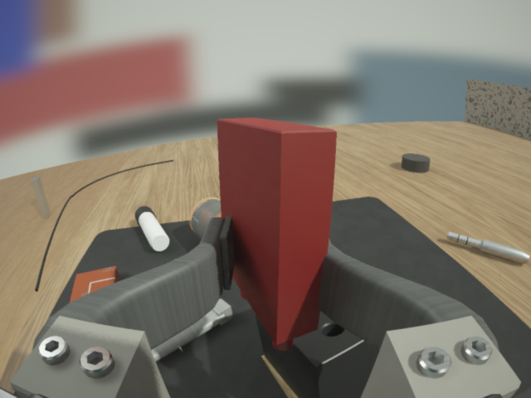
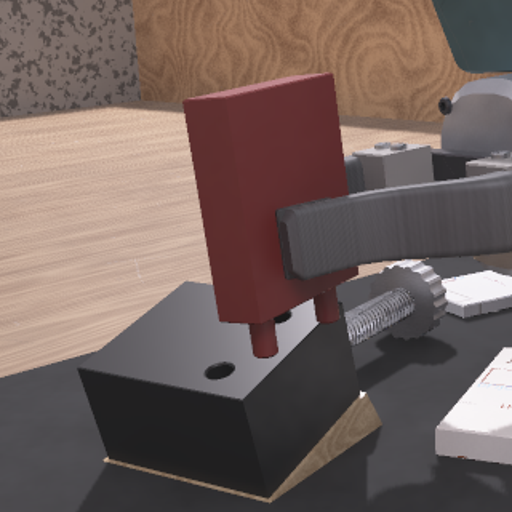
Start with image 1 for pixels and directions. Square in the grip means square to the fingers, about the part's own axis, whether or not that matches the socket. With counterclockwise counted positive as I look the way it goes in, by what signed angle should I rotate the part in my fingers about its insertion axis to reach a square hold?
-25°
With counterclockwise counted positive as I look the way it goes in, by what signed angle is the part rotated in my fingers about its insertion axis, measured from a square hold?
25°
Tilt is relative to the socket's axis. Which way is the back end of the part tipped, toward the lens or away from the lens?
Toward the lens
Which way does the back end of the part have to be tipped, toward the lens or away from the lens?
Away from the lens
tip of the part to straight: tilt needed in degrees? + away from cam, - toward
-10°
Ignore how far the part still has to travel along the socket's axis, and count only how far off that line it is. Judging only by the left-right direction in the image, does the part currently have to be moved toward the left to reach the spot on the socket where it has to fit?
No
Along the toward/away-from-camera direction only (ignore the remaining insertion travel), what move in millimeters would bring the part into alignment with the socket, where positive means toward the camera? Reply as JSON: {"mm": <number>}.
{"mm": -6.0}
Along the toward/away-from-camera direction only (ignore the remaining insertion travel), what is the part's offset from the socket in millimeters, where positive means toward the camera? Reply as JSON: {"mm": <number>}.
{"mm": 6.0}
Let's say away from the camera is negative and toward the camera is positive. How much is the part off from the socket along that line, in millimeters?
+6.0 mm
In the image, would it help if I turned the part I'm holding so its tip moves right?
Yes
